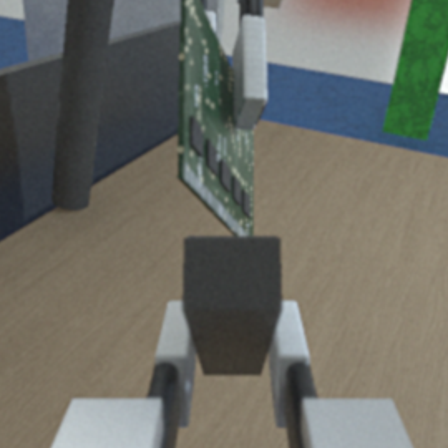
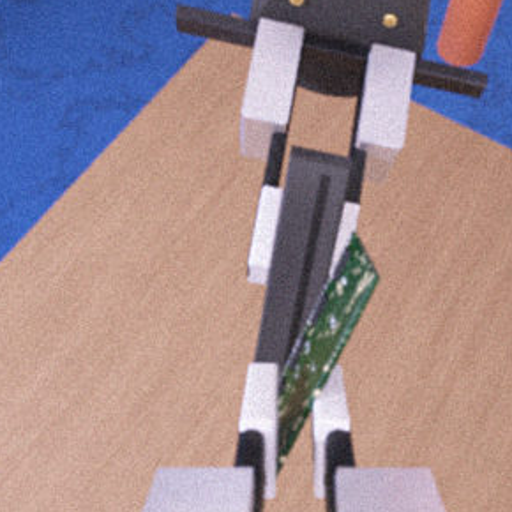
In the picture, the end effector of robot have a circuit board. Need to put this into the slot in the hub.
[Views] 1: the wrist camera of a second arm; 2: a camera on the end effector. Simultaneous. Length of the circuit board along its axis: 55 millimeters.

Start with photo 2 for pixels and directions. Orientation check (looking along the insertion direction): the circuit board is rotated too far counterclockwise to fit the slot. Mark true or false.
False

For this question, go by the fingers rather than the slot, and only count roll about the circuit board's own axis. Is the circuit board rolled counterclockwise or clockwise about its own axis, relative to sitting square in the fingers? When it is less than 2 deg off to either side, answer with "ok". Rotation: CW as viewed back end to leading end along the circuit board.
clockwise

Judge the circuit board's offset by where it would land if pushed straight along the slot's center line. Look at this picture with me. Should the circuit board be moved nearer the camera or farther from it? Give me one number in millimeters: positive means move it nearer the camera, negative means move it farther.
+8.1 mm

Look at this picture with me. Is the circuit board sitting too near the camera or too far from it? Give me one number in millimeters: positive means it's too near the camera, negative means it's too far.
-8.1 mm

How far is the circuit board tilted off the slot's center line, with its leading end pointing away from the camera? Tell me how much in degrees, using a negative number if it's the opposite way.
7

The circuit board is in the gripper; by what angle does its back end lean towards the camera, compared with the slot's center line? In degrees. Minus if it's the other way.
7
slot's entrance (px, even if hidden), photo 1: [224, 293]
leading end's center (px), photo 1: [223, 223]
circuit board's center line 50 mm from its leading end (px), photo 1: [224, 70]
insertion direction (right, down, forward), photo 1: [0.00, 0.96, -0.29]
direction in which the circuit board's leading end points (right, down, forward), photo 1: [0.00, 0.98, -0.18]
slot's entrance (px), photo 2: [301, 295]
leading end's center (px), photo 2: [296, 348]
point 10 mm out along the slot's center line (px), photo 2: [301, 306]
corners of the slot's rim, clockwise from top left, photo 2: [321, 174], [330, 176], [285, 396], [276, 395]
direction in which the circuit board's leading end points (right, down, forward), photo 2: [-0.03, -0.35, 0.94]
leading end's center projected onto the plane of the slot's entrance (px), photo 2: [298, 317]
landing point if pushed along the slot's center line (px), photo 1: [223, 300]

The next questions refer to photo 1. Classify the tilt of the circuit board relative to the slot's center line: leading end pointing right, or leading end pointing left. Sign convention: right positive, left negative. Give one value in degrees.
0
